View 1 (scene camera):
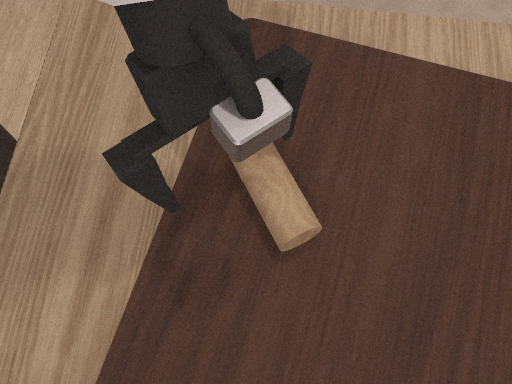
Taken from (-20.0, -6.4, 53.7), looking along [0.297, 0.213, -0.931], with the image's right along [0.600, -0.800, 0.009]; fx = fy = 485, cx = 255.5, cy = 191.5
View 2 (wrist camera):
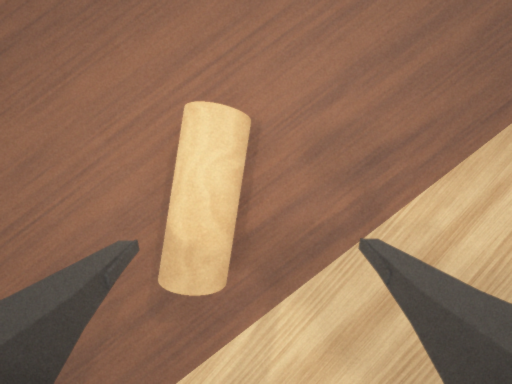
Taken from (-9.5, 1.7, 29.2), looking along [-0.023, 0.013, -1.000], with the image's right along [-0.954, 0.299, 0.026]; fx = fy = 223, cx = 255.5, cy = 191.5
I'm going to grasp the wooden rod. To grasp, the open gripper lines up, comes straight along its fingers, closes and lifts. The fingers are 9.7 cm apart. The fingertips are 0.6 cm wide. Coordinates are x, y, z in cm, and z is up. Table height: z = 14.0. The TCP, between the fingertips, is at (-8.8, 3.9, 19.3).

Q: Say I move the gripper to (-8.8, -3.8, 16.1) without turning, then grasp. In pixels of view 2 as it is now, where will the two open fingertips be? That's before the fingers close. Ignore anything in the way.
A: (126, 104) and (293, 105)

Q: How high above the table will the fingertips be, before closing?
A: 2.1 cm

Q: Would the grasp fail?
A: Yes.

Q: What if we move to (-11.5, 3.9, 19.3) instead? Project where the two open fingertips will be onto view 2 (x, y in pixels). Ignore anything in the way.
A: (198, 225) and (415, 224)

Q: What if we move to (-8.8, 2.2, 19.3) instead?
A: (126, 206) and (347, 206)
